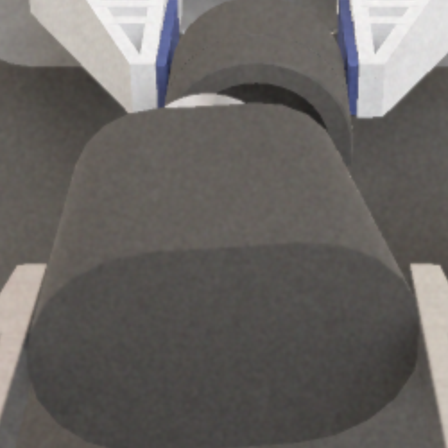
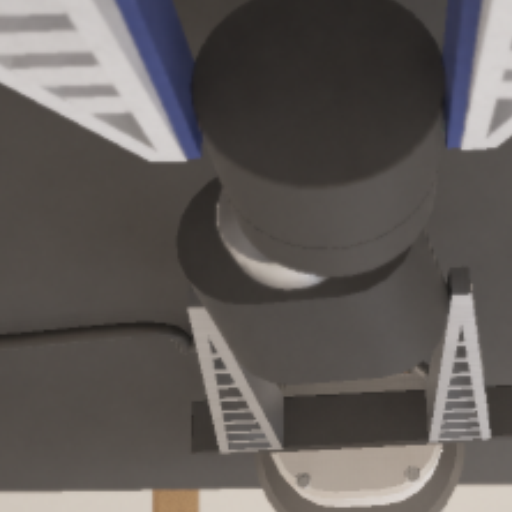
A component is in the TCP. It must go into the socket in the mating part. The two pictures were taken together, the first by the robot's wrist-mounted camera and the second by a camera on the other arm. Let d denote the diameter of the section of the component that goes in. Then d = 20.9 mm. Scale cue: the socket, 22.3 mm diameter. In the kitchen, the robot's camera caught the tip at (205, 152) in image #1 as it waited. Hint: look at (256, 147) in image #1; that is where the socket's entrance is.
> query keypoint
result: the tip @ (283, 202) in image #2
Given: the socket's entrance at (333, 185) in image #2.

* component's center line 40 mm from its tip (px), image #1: (225, 327)
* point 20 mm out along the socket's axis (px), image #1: (255, 223)
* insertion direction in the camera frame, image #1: [0.00, -0.44, 0.90]
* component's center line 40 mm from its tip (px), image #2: (332, 302)
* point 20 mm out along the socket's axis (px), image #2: (342, 246)
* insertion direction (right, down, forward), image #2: [0.01, -0.40, -0.92]
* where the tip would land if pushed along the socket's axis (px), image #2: (280, 192)
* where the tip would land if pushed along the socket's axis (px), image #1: (206, 142)
